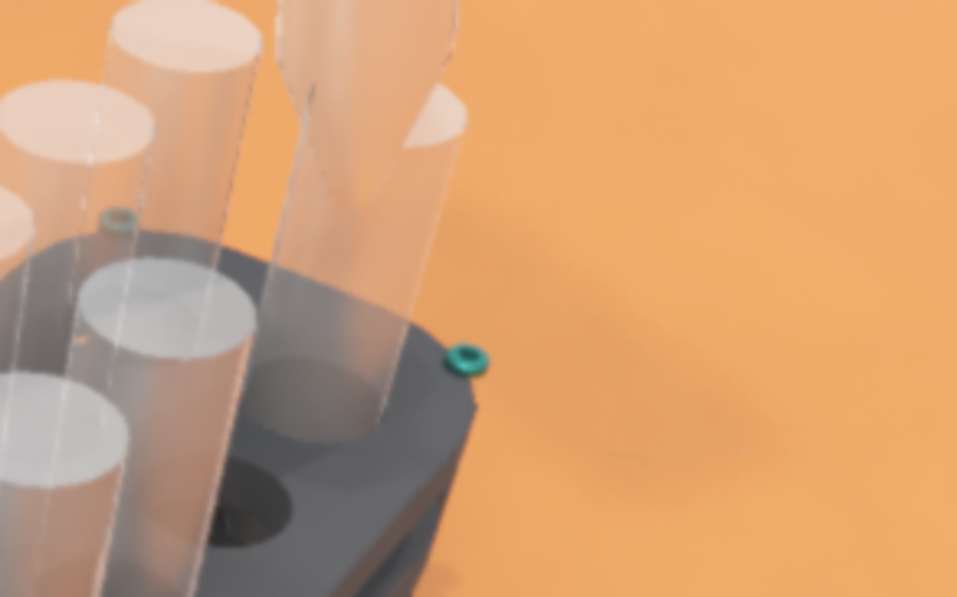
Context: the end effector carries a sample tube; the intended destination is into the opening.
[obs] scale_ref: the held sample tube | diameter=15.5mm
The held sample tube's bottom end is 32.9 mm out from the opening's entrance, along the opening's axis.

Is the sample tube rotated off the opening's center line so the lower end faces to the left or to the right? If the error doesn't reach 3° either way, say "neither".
Right

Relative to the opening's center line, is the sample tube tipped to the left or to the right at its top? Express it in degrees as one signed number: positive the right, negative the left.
-9

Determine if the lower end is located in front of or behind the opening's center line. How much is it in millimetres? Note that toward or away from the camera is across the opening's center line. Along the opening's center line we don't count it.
Behind, 4.3 mm
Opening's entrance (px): x=215, y=499
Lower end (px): x=352, y=199
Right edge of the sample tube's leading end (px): x=373, y=199
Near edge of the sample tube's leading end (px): x=350, y=208
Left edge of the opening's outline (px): x=139, y=483
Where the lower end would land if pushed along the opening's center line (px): x=279, y=486
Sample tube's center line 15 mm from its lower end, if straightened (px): x=392, y=43
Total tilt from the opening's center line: 9°
